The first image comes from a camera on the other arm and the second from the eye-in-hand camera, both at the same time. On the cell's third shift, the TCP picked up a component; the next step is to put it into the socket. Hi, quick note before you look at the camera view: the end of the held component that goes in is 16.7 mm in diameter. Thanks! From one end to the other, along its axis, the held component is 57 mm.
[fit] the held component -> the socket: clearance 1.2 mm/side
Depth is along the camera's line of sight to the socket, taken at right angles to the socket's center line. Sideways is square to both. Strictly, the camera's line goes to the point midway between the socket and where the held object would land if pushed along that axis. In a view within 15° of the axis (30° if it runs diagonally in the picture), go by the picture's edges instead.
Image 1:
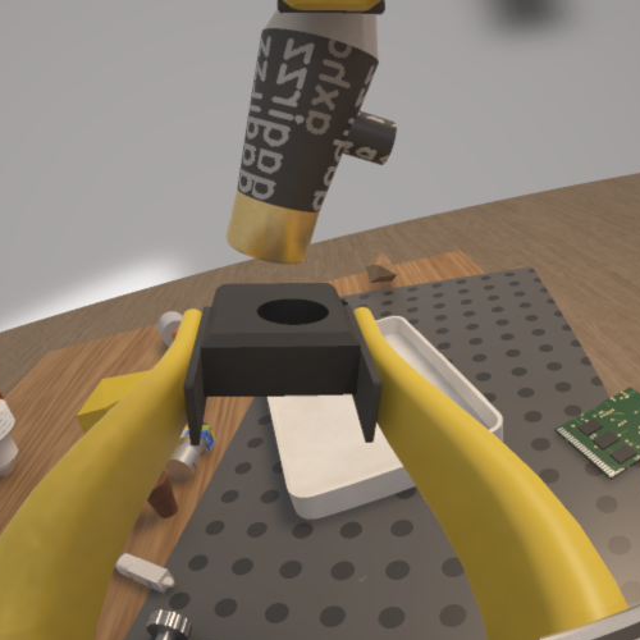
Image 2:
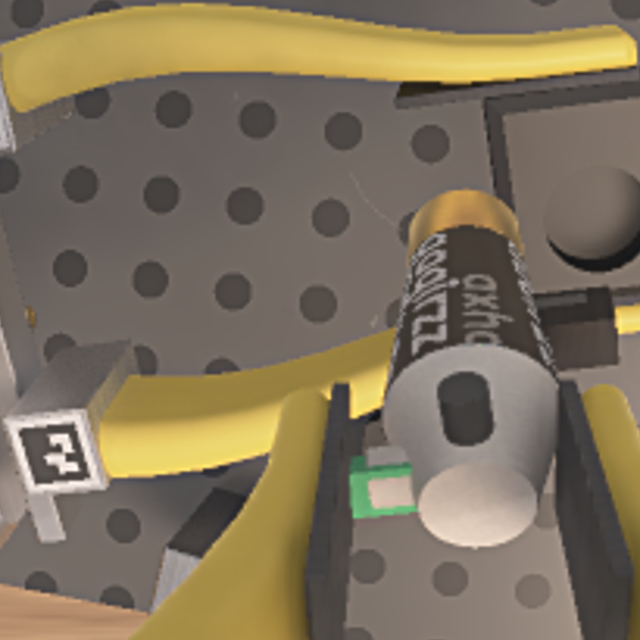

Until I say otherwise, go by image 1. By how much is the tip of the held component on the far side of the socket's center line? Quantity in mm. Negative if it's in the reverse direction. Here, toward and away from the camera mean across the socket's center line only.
-23.3

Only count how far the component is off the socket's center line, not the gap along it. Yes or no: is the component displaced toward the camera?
Yes

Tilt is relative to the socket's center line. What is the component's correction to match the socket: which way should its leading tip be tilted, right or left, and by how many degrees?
Right, 15 degrees

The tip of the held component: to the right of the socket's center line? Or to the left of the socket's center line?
Left

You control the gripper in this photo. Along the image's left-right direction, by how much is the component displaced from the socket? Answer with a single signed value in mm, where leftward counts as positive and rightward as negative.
+6.3 mm

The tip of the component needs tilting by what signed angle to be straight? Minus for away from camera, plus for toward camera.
+2°
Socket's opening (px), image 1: (292, 310)
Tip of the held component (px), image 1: (265, 249)
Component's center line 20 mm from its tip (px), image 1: (291, 152)
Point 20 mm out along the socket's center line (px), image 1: (293, 235)
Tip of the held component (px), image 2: (464, 235)
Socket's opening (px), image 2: (599, 219)
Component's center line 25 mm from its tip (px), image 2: (469, 335)
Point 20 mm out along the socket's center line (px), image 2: (618, 255)
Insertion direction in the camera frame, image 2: [0.00, -0.41, 0.91]
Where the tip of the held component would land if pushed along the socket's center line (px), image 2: (458, 197)
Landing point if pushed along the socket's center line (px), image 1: (266, 349)

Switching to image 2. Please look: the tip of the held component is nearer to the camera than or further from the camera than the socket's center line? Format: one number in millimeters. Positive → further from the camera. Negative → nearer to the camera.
-11.8

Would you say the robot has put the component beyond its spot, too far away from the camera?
No

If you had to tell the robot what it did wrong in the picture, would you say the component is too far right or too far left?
I'd say it's too far left.
